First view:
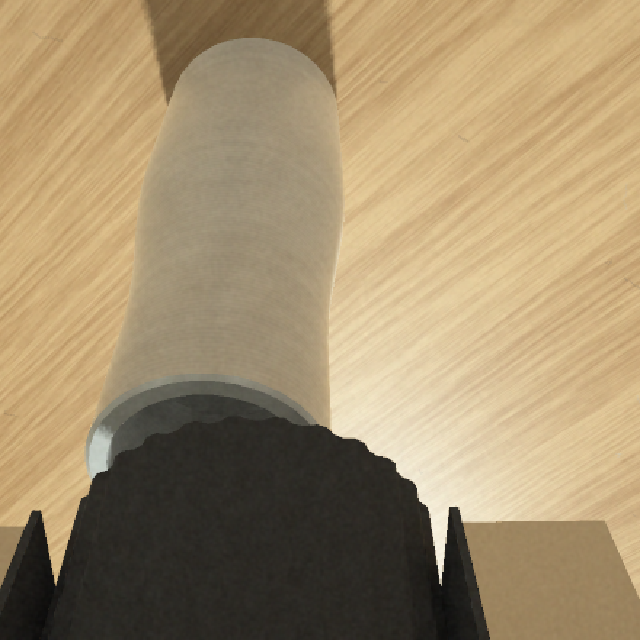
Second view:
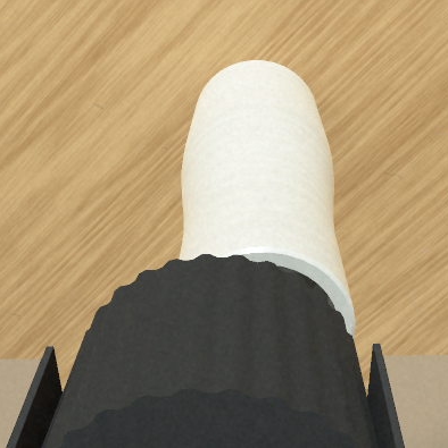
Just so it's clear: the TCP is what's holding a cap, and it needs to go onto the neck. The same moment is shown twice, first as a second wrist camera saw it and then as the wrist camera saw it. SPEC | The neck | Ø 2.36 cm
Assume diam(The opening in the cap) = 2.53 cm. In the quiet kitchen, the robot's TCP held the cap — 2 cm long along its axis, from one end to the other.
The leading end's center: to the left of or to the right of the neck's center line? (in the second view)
left
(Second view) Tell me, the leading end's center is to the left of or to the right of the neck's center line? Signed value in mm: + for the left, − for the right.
+4.8
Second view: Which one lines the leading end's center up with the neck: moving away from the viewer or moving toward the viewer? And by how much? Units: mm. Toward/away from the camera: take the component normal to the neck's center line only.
away, 0.4 mm
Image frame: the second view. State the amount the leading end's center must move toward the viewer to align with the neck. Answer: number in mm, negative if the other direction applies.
-0.4
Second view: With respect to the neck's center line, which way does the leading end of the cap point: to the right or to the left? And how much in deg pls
0 deg
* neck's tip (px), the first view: (208, 469)
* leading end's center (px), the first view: (255, 544)
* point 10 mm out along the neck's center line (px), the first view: (197, 559)
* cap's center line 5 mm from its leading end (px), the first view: (251, 595)
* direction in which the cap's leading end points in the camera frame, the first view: [-0.01, -0.54, 0.84]
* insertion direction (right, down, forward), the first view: [-0.01, -0.54, 0.84]
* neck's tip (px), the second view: (261, 331)
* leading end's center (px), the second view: (219, 374)
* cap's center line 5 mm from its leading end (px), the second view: (217, 407)
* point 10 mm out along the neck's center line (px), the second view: (262, 388)
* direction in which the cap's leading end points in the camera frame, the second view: [-0.03, -0.35, 0.94]
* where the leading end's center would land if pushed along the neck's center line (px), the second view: (222, 328)
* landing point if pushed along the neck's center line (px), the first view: (259, 473)
